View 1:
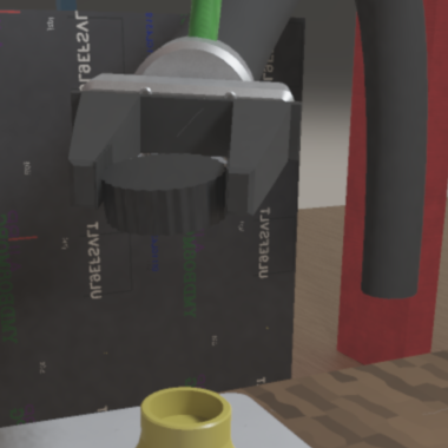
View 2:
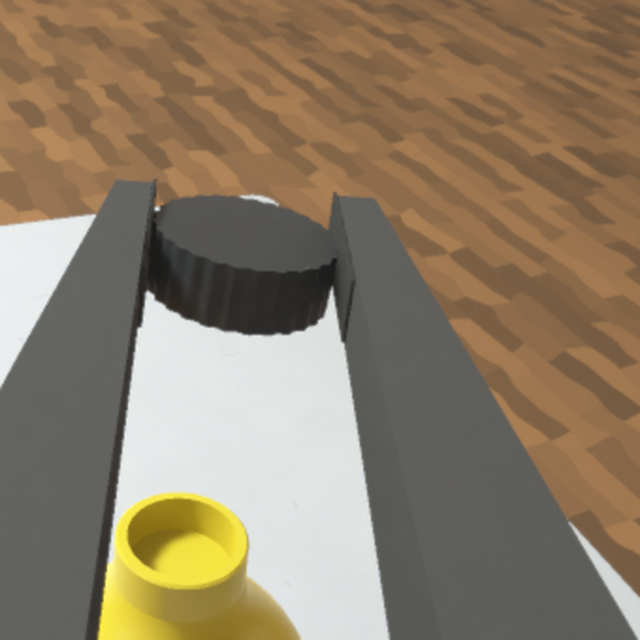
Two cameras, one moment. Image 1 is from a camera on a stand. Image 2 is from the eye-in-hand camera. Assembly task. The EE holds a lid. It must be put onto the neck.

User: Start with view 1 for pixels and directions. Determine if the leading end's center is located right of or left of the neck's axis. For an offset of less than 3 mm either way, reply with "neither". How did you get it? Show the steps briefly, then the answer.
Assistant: Leading end at (167, 214), neck at (186, 406)
Gap along the axis ≈ 63.6 mm
Pushed straight on, it lands at (166, 405)
Its miss has a component of 19.7 px left
Scale that way ≈ 3.05 px/mm
Offset = 19.7 / 3.05 = 6.5 mm
=> left
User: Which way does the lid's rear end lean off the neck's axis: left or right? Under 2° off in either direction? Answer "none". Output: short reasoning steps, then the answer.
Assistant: Leading end at (167, 214)
10 mm back along its center line: (164, 180)
If it were straight, that would be at (167, 180)
The difference has a component of 3.1 px left
At about 3.46 px/mm, that's 3.1 / 3.46 = 0.9 mm
Its rear end leans asin(0.9 / 10) = 5° that way, so its leading end points right
=> left
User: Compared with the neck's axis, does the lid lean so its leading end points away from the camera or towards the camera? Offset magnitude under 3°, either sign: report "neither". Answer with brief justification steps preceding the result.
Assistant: If it were straight, the lid would be seen about 75° from end-on
It's seen about 71° from end-on
Its rear end leans 75 - 71 = 4° towards the camera, so its leading end points away from the camera
=> away
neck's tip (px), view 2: (182, 536)
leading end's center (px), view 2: (235, 290)
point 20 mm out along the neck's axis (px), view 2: (187, 464)
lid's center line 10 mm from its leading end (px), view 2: (243, 244)
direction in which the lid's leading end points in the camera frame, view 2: [-0.14, 0.92, 0.35]
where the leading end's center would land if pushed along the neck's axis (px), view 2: (211, 538)
